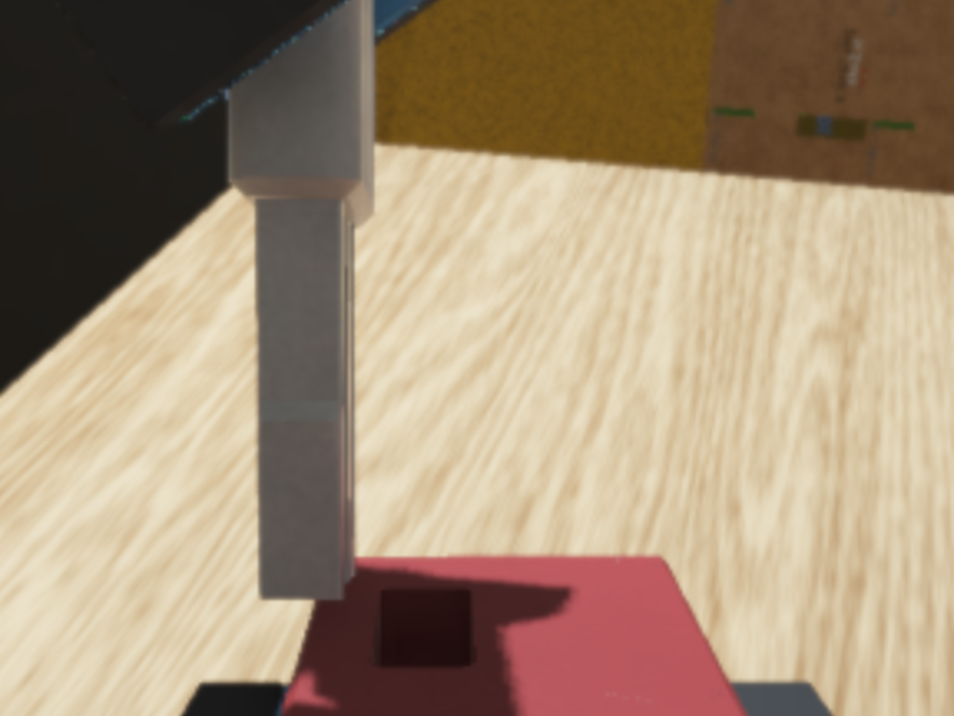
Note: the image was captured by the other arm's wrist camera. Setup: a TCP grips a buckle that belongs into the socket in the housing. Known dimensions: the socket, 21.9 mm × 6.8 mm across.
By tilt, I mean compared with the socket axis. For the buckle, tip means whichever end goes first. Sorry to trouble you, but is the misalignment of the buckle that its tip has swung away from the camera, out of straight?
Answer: No
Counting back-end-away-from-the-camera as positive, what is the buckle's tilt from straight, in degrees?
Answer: 8 degrees
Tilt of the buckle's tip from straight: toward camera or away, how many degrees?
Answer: Toward, 8°
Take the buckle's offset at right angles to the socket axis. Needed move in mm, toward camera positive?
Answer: 4.6 mm
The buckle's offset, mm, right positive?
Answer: -7.9 mm
